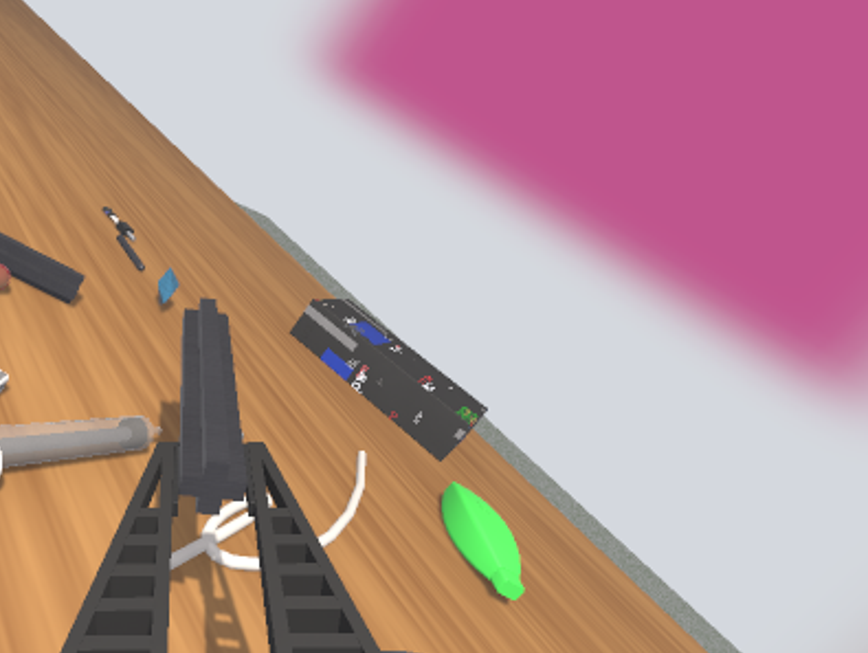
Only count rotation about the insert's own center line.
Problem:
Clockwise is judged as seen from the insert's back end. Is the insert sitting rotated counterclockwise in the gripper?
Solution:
No
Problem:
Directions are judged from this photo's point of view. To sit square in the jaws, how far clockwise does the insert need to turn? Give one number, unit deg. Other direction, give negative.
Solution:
-8
